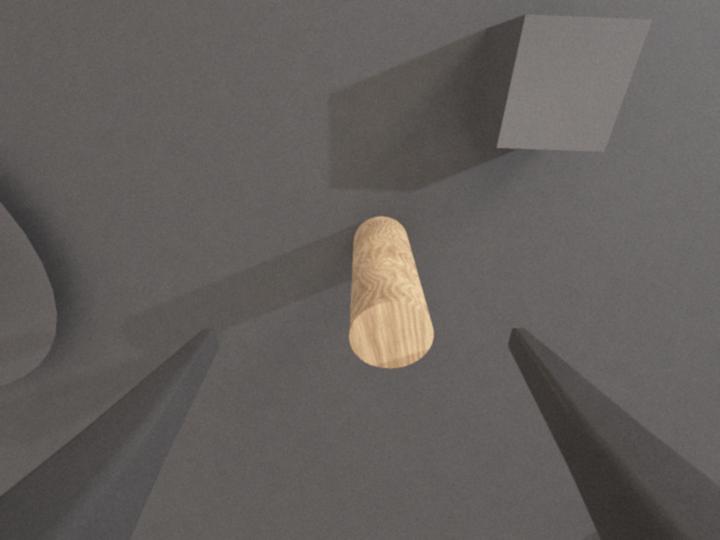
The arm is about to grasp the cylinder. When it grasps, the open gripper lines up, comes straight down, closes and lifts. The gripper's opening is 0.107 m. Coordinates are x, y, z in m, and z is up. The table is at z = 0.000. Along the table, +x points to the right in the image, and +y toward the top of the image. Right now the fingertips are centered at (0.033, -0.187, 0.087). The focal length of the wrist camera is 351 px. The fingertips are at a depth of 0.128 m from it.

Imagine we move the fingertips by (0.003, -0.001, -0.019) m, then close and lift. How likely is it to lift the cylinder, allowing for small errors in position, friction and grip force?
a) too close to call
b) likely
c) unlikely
b

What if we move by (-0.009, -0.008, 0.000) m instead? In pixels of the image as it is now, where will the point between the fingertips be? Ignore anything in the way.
(339, 354)

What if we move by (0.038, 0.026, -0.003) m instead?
(475, 272)

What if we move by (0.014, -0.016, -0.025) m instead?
(394, 328)

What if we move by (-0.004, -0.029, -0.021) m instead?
(353, 356)
